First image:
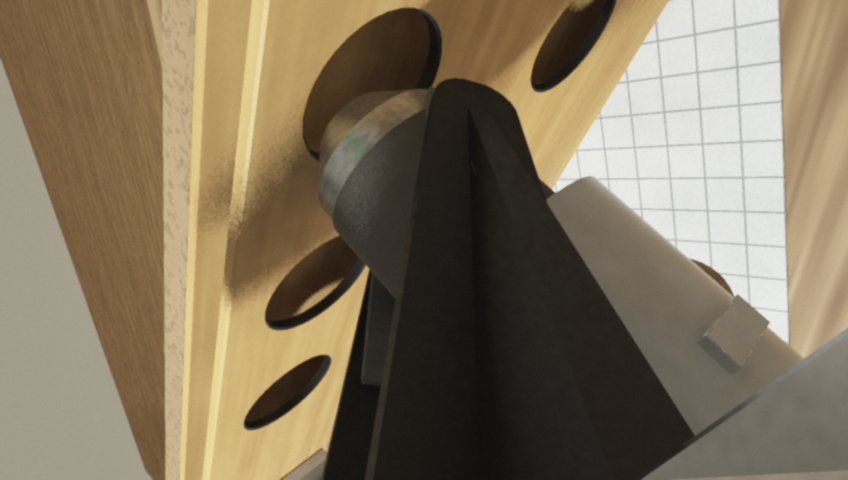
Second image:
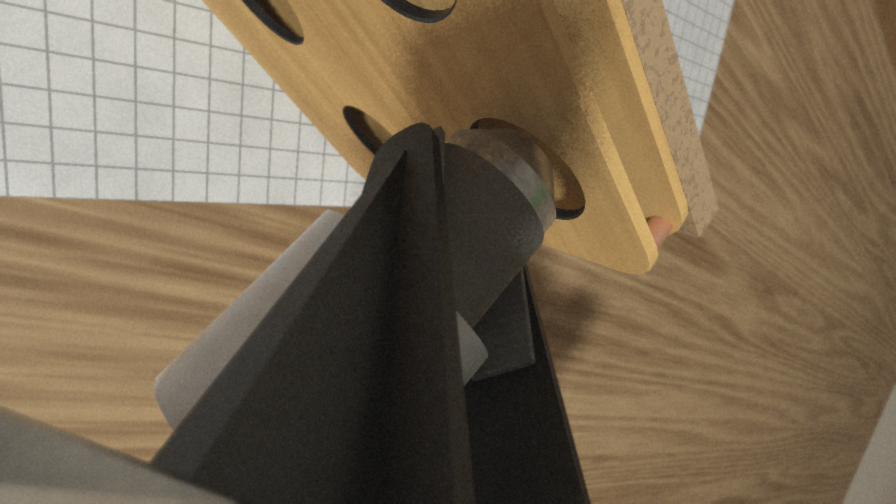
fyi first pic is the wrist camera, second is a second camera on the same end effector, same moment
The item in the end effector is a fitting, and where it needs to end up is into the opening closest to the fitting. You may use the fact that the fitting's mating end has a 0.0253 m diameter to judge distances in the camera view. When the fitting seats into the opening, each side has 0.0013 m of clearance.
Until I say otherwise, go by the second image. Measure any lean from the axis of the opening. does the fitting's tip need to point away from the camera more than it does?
no
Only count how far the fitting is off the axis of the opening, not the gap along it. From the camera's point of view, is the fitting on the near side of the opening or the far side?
The near side.
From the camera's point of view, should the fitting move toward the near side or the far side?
Toward the far side.
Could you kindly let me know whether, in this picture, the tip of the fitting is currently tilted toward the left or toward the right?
The tip is tilted toward the right.
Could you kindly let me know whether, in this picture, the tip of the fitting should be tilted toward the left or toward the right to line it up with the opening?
The tip should be tilted toward the left.
